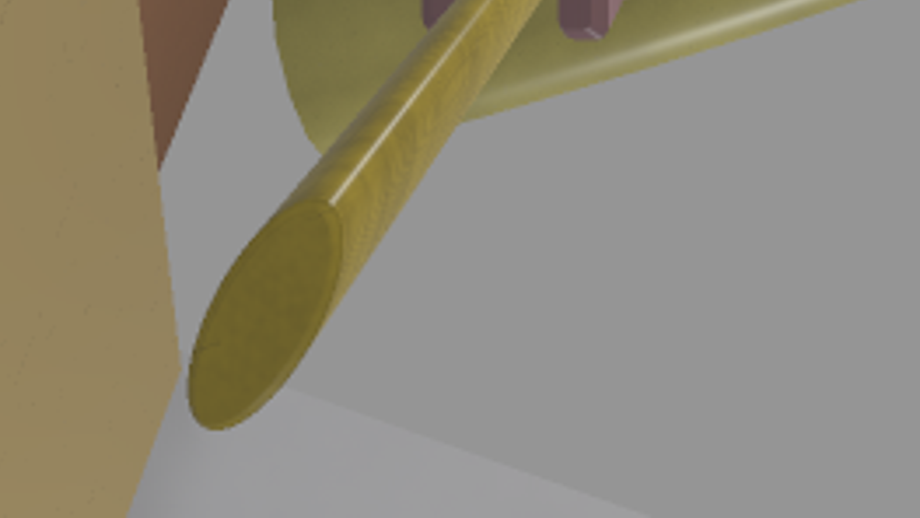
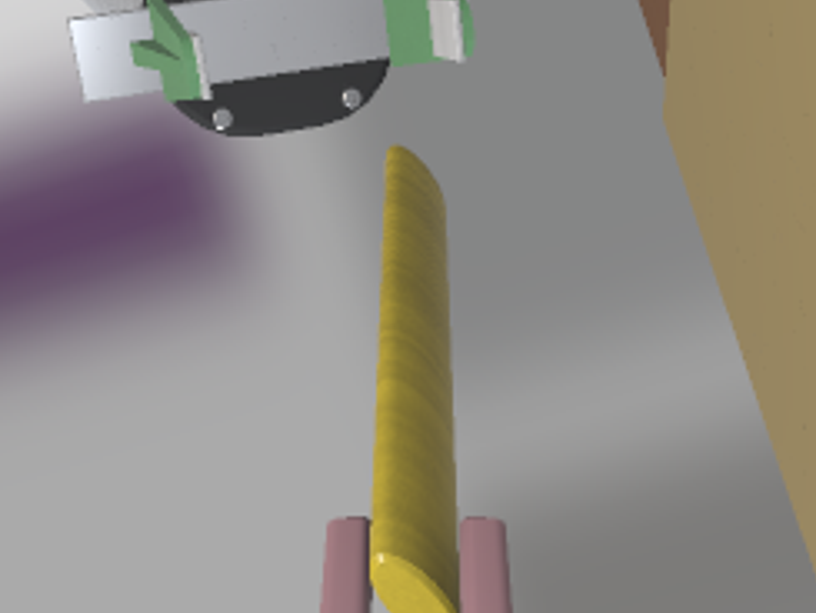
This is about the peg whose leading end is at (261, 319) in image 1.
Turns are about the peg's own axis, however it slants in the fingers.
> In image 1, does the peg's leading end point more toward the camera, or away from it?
Toward
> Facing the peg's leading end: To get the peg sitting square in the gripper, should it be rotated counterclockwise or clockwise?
Counterclockwise
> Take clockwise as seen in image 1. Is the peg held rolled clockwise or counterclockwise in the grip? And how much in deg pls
Clockwise, 30 deg
